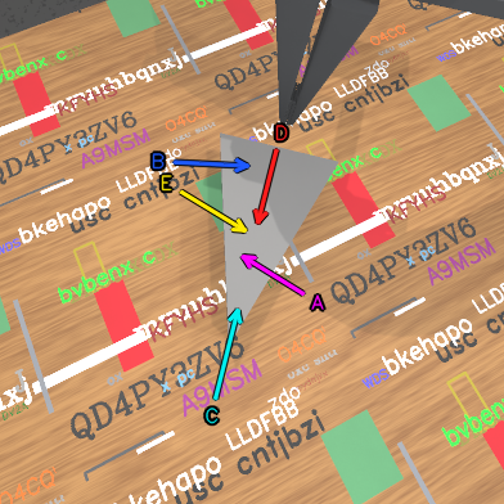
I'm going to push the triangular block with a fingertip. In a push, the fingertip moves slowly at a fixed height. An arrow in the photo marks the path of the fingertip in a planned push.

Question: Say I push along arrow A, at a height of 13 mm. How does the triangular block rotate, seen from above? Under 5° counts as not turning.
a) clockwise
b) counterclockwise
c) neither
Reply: a
